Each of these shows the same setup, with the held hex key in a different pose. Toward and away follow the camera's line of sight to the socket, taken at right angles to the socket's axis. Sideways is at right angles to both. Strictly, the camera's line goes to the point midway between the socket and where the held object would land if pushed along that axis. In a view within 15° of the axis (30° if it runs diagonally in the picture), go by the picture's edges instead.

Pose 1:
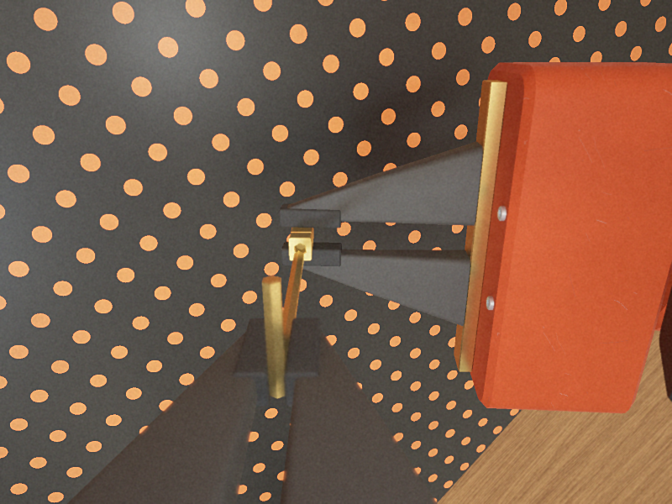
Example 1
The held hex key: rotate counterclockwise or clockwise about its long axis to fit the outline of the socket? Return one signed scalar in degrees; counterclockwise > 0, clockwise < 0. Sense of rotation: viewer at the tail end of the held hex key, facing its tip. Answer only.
0

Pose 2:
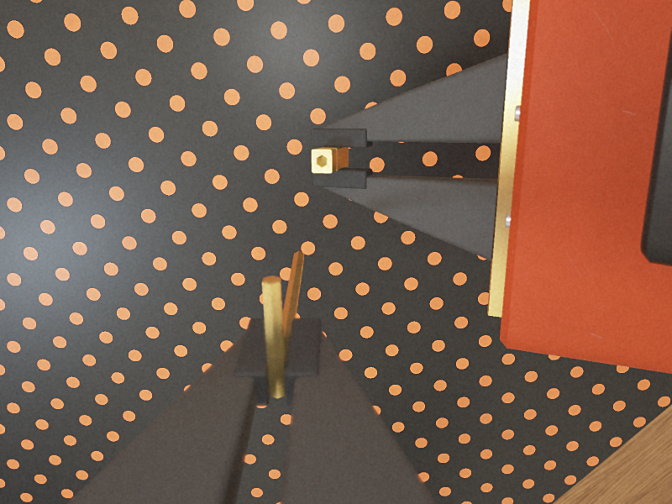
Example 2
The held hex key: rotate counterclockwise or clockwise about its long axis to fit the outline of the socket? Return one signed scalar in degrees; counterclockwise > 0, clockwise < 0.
1

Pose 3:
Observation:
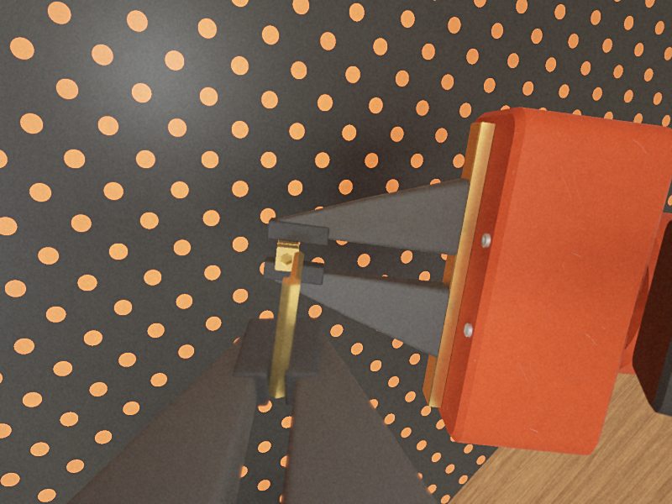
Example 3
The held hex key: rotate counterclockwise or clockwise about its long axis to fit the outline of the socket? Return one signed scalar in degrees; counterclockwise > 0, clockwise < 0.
1

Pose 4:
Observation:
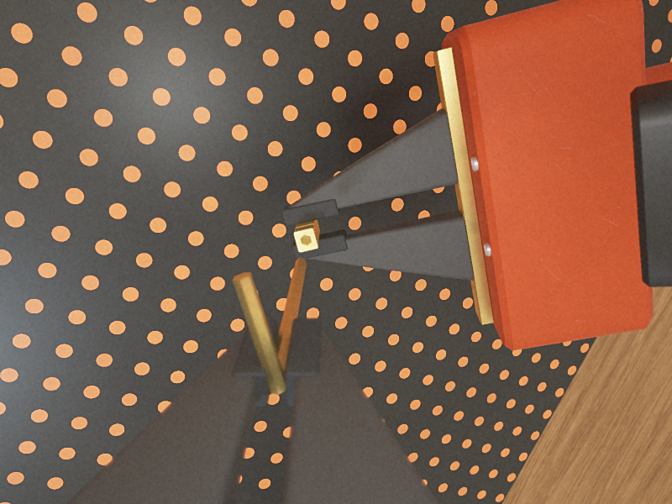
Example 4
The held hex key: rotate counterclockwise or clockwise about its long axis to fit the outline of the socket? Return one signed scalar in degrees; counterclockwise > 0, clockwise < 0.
0

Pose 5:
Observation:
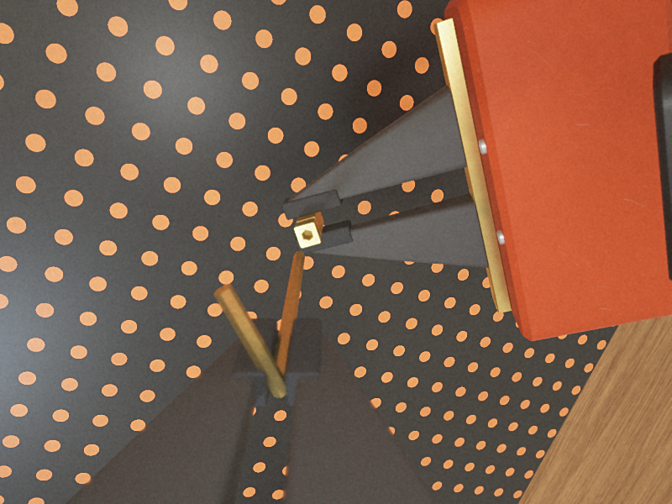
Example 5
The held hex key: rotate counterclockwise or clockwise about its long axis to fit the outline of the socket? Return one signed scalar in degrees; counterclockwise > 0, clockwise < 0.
-6
